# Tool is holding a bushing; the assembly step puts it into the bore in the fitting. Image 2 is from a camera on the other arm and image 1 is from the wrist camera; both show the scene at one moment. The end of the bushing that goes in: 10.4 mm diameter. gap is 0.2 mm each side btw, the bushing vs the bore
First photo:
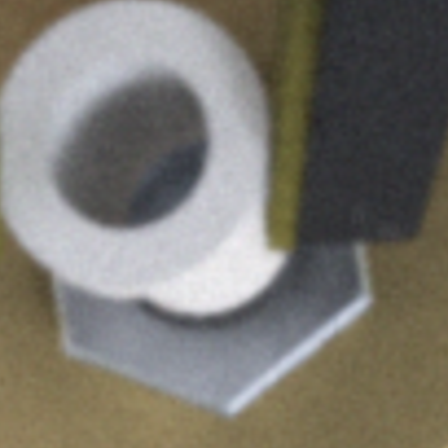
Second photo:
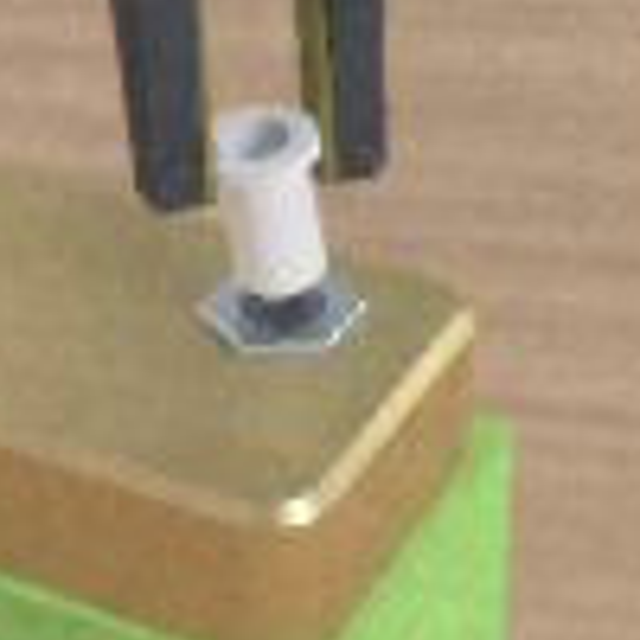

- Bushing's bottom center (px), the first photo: [201, 217]
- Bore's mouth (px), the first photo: [203, 234]
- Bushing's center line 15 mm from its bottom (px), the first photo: [141, 158]
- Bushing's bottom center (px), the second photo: [281, 269]
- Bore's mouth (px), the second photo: [281, 302]
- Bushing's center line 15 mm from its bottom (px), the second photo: [260, 163]
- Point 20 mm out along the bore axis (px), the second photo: [278, 154]
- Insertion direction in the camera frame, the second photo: [0.07, 0.85, 0.51]
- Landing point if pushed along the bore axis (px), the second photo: [281, 301]
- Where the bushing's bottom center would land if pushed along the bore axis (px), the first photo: [205, 232]
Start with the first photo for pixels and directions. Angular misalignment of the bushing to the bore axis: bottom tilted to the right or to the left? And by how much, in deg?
Right, 9°
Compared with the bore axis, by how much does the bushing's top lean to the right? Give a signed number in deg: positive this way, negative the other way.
-9
